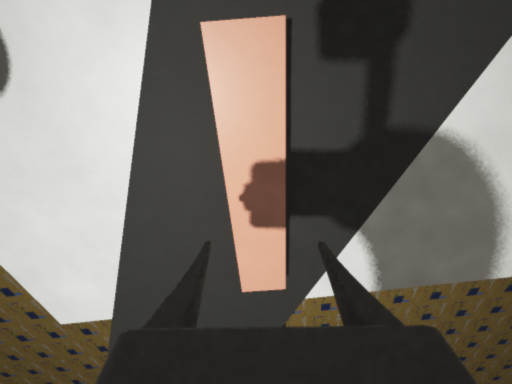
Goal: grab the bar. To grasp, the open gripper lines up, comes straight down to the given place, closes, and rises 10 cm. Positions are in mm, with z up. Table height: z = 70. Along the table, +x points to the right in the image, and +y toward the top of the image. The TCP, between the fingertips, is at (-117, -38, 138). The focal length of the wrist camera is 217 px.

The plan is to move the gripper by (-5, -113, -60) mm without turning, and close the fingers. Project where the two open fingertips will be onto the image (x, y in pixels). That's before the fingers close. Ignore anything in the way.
(226, 284) and (283, 283)

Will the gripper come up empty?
Yes

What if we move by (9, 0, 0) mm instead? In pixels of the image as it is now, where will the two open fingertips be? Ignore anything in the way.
(227, 243) and (334, 243)

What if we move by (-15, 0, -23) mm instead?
(193, 219) and (286, 220)

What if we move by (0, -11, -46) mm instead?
(221, 212) and (300, 213)

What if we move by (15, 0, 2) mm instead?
(237, 246) and (345, 246)
